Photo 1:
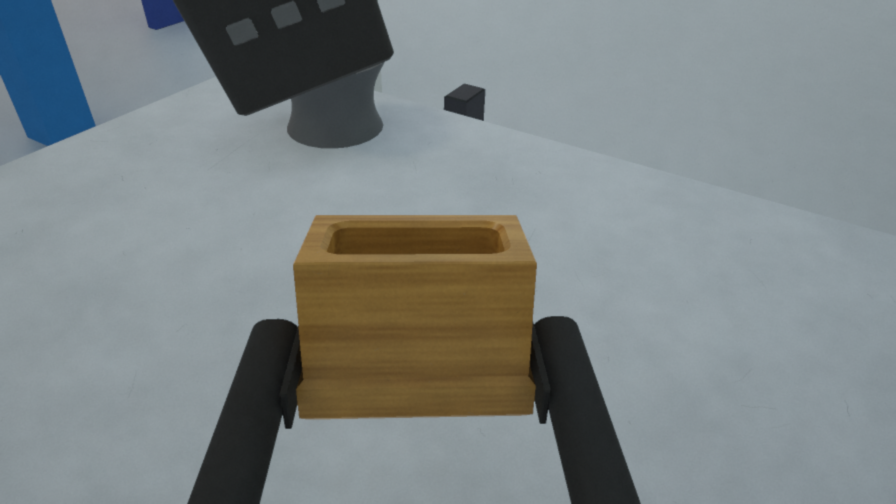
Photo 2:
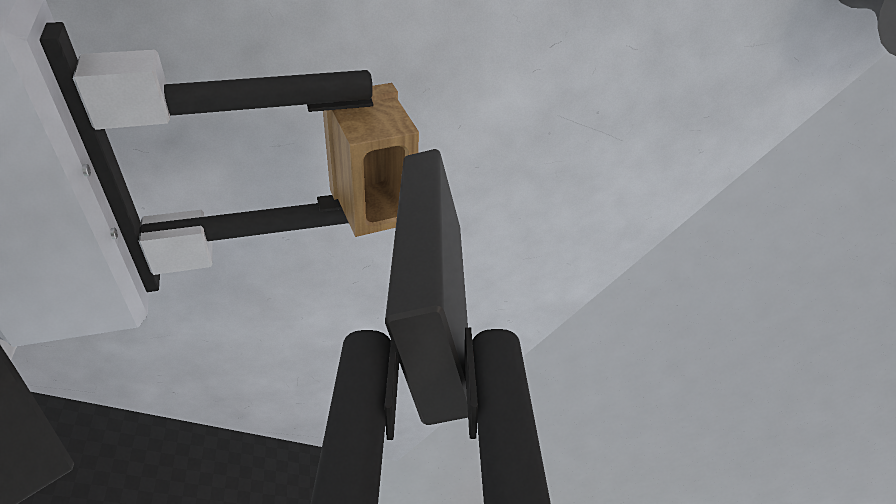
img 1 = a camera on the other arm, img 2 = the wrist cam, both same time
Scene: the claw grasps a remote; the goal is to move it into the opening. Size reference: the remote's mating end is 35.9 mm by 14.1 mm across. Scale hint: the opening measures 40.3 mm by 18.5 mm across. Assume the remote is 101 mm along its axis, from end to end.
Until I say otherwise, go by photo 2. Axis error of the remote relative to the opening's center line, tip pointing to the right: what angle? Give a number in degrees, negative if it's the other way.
14
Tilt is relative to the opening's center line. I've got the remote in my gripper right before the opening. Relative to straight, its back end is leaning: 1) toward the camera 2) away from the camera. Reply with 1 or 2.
1
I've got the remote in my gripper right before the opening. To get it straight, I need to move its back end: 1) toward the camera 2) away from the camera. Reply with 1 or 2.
2
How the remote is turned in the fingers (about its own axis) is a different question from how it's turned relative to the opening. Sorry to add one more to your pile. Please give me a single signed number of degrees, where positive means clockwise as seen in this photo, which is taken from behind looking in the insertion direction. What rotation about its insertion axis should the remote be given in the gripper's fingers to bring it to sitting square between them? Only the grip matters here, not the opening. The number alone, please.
14
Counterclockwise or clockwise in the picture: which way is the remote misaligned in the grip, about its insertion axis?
counterclockwise
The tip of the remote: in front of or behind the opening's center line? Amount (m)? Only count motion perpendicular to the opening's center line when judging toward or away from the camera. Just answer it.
In front, 0.0177 m
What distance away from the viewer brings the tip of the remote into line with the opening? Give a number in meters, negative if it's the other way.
0.0177
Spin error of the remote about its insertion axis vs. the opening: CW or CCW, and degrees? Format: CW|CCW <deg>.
CCW 14
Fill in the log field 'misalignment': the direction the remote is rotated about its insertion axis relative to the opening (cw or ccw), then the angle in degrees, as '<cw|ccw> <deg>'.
ccw 14
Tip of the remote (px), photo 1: (313, 75)
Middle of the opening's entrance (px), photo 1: (416, 236)
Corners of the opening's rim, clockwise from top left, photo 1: (334, 222), (497, 222), (507, 251), (323, 252)
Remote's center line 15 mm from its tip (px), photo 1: (285, 11)
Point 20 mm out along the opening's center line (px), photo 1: (415, 152)
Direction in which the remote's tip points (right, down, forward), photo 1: [0.22, 0.67, 0.70]
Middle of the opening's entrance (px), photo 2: (385, 187)
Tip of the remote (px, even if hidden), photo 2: (432, 194)
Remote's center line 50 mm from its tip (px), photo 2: (432, 261)
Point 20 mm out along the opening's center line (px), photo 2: (401, 216)
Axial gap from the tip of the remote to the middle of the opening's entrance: 0.0354 m
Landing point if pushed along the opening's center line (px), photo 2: (401, 142)
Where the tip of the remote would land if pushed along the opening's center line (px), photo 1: (324, 225)
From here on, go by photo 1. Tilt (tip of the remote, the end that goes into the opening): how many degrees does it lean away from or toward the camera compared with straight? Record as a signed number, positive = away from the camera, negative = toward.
21°
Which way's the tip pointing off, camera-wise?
Away from the camera.
